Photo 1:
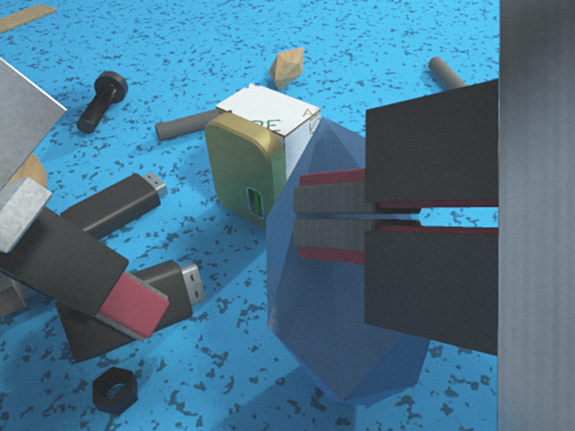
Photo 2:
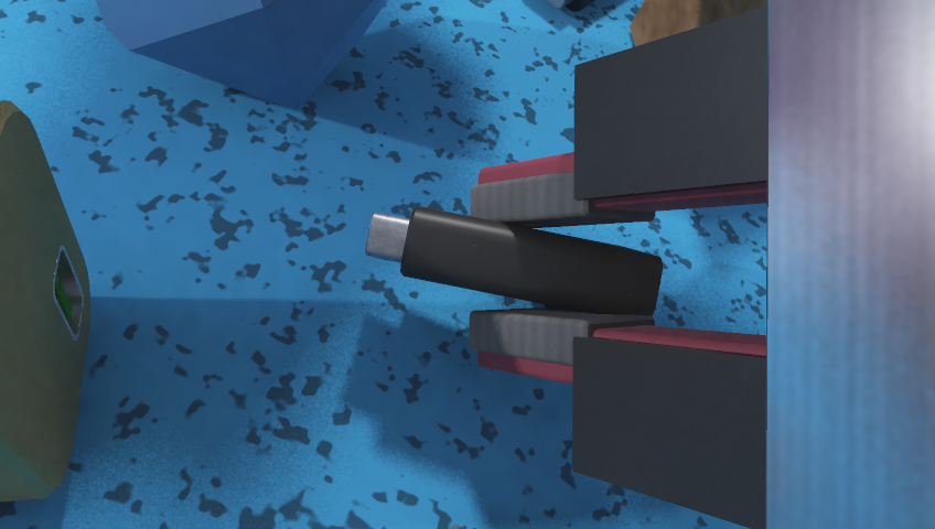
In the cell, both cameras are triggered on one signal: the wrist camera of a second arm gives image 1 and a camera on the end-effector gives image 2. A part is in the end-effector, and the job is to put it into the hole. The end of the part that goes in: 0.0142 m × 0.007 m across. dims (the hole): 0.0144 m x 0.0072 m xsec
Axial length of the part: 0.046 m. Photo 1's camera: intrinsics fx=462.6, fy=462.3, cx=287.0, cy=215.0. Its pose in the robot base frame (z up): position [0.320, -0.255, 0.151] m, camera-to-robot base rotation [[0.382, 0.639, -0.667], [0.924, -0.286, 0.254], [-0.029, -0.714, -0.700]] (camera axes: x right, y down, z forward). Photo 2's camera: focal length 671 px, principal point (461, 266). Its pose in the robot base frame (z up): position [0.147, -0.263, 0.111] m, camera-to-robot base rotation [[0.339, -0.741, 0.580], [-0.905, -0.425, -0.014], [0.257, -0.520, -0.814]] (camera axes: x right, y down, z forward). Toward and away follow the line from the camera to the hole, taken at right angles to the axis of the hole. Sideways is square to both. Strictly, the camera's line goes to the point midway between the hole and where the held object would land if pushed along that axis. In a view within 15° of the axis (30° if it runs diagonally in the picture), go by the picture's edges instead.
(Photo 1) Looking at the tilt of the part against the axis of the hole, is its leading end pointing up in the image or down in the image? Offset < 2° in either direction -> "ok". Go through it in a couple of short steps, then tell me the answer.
Leading end at (198, 281)
30 mm back along its center line: (114, 313)
If it were straight, that would be at (132, 340)
The difference has a component of 31.5 px up in the image
At about 3.05 px/mm, that's 31.5 / 3.05 = 10.3 mm
Its tail end leans asin(10.3 / 30) = 20° that way, so its leading end points down in the image
Answer: down

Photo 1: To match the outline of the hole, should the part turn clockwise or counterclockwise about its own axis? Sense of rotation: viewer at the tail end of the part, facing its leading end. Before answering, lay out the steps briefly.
Across its leading end, its midline runs from (193, 262) to (203, 299)
Matched to the hole, that would run from (197, 267) to (199, 294)
So it's rolled about 31° counterclockwise
Answer: clockwise

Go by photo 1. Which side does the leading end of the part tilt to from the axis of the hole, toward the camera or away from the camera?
toward

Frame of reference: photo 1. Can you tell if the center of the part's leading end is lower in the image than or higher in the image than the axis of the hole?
lower

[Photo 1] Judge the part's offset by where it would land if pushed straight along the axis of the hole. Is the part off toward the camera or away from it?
toward

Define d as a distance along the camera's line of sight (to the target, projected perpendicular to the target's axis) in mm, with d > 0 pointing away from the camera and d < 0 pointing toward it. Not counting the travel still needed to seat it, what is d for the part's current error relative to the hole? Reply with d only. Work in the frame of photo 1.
-6.6
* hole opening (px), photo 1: (255, 203)
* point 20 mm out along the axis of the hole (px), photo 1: (222, 230)
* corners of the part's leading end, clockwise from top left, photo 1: (190, 261), (196, 264), (207, 301), (200, 297)
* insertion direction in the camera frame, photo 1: [0.62, -0.56, 0.55]
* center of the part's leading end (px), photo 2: (373, 235)
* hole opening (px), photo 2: (69, 294)
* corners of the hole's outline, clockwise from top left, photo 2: (61, 245), (83, 297), (76, 340), (52, 292)
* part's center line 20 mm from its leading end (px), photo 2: (491, 259)
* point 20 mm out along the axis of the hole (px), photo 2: (221, 294)
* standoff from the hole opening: 43.8 mm
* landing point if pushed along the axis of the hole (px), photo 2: (79, 230)
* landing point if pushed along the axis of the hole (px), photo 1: (275, 213)
